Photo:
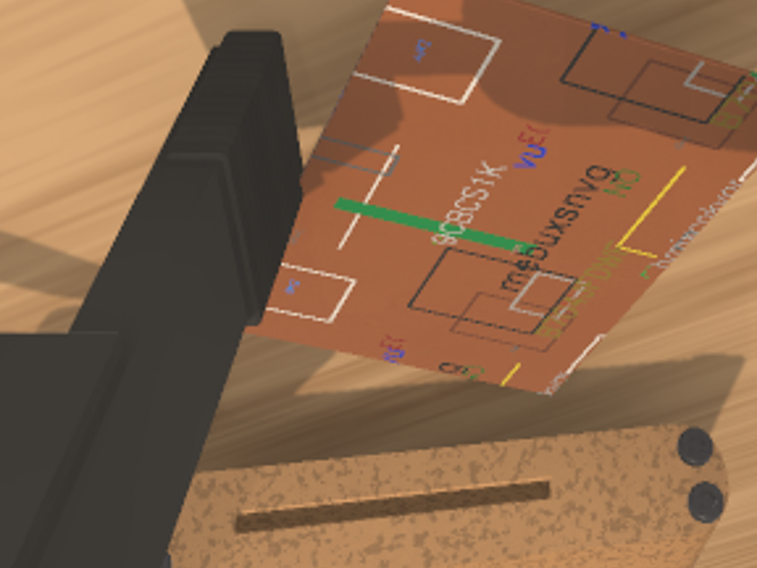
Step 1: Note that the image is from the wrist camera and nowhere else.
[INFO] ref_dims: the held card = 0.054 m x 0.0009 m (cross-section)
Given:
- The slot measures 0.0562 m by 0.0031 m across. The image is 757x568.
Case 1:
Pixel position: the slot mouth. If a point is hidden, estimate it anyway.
(397, 504)
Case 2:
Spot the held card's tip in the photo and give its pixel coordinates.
(395, 361)
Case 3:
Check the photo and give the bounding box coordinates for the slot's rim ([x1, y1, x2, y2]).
[235, 479, 551, 532]
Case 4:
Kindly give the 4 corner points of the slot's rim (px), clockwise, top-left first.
(236, 513), (549, 479), (551, 496), (235, 532)
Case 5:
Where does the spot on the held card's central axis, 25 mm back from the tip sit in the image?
(448, 285)
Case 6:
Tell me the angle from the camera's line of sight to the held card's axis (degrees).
30
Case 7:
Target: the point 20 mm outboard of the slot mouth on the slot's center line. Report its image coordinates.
(399, 462)
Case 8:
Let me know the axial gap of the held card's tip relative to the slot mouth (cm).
4.5
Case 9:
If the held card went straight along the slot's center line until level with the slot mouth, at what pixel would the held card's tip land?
(391, 468)
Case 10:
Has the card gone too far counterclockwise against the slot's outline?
No
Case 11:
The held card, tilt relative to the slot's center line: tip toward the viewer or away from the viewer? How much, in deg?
1° toward
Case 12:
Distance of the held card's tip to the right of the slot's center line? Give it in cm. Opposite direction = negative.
-0.1
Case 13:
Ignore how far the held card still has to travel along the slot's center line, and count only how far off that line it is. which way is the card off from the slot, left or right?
left
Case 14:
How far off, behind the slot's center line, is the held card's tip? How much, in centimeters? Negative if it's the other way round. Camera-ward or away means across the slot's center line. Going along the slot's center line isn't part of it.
0.6
